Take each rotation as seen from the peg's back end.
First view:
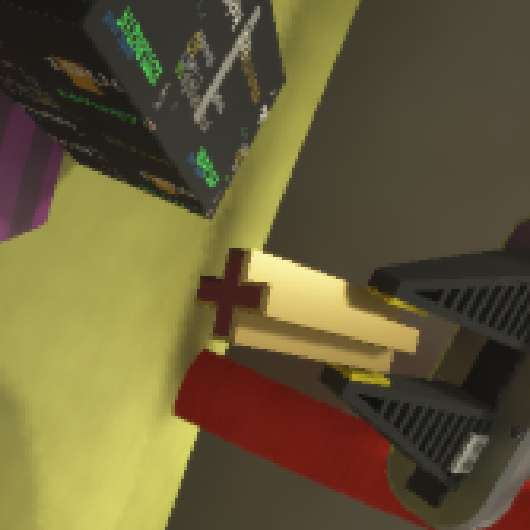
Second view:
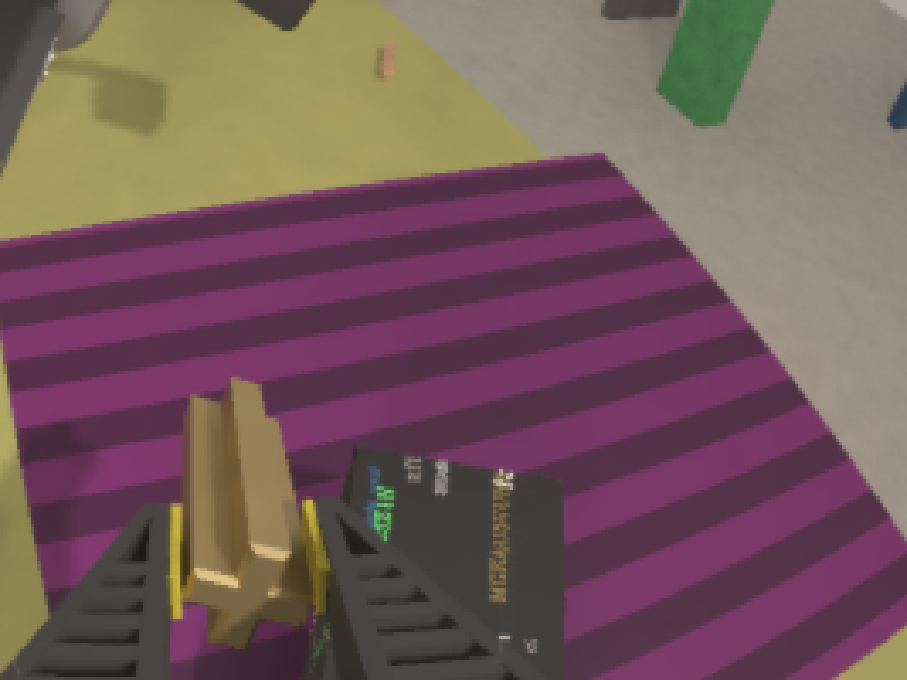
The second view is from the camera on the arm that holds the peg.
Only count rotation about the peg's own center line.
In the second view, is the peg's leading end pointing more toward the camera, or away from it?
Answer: Away

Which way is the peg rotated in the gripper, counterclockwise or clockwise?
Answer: Clockwise
